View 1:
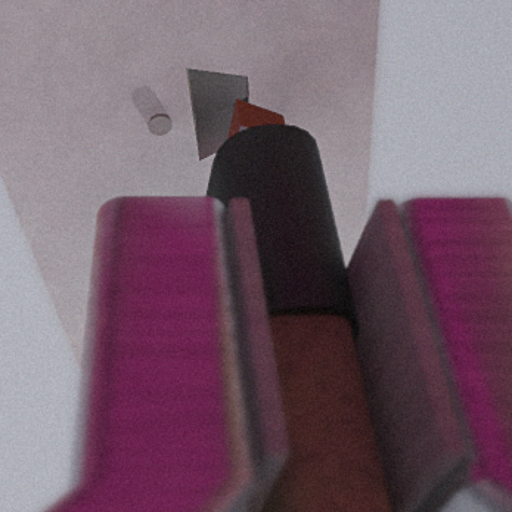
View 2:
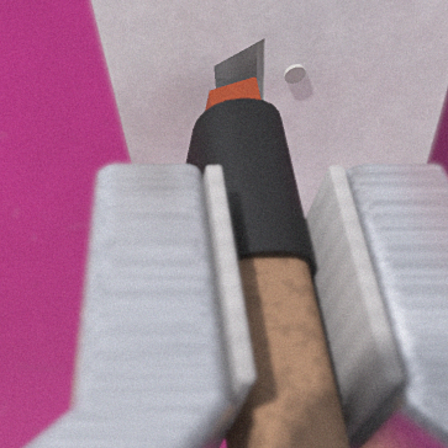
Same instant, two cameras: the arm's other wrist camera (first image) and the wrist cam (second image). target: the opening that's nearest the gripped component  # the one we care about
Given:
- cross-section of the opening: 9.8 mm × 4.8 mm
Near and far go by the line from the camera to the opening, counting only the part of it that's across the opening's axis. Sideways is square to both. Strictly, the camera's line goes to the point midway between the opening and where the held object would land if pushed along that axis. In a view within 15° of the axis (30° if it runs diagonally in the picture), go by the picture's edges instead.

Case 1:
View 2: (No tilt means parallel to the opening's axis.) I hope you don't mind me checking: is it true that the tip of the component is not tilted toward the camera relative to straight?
Yes

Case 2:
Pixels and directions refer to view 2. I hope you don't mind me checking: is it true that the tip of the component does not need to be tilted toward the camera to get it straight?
No

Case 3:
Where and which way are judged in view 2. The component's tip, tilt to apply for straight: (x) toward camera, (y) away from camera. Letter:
x

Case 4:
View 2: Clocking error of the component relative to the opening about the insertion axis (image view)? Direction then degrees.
CW 15 deg

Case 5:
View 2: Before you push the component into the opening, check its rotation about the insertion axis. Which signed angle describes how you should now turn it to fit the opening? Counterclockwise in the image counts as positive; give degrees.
+15°

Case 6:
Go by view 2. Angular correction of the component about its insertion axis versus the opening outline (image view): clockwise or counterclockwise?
counterclockwise

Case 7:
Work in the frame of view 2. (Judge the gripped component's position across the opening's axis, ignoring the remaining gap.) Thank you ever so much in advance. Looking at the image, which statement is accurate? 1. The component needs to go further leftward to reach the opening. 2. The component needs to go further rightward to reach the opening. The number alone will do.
2
